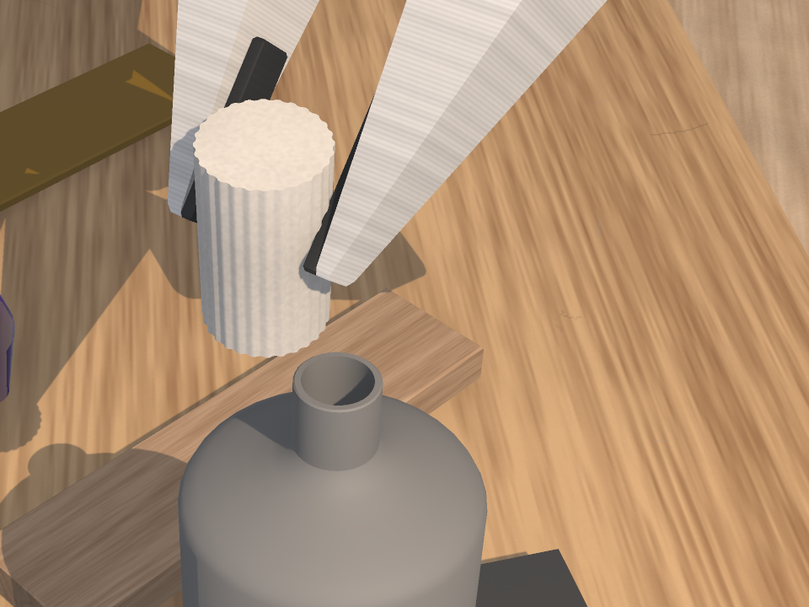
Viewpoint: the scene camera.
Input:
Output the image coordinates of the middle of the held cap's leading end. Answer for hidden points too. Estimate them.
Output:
[266, 310]
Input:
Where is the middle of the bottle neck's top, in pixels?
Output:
[337, 380]
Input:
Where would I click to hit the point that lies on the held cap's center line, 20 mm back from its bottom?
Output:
[264, 206]
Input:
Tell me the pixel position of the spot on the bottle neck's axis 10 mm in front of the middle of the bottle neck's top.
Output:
[339, 326]
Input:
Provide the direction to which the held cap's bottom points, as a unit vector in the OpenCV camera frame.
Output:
[-0.05, 0.69, 0.72]
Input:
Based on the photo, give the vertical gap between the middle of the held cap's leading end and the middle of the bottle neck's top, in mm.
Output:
8
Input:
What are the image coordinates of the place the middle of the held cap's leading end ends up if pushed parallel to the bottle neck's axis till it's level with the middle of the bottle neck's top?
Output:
[266, 351]
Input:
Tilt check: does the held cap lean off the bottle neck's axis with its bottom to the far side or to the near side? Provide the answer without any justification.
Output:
Far side
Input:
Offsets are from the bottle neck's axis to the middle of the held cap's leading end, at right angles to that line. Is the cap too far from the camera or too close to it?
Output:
Too far from the camera, by 6 mm.
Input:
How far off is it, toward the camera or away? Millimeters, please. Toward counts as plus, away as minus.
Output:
-6 mm
